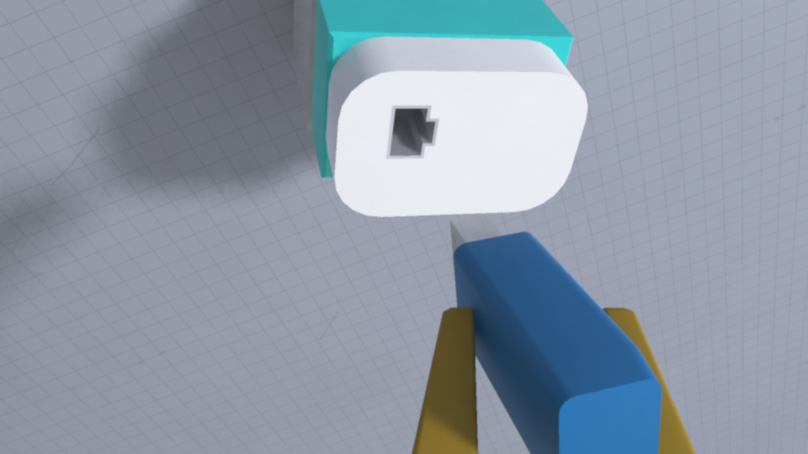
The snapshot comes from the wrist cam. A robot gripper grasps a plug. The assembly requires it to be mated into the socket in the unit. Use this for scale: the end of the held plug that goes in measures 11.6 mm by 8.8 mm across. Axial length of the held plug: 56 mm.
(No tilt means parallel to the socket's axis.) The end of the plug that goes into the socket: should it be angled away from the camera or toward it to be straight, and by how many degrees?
Toward the camera, 14.4°

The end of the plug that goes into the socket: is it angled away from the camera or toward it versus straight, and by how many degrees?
Away from the camera, 14.4°

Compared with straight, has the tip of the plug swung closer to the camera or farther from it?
farther

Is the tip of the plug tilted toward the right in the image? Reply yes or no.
no

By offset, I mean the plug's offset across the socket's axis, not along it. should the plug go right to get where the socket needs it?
no

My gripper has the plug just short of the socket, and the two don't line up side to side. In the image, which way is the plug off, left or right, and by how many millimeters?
Right, 3.0 mm

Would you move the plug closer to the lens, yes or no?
Yes

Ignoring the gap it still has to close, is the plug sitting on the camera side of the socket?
No

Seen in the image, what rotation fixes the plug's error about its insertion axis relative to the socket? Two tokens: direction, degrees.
clockwise 8.9
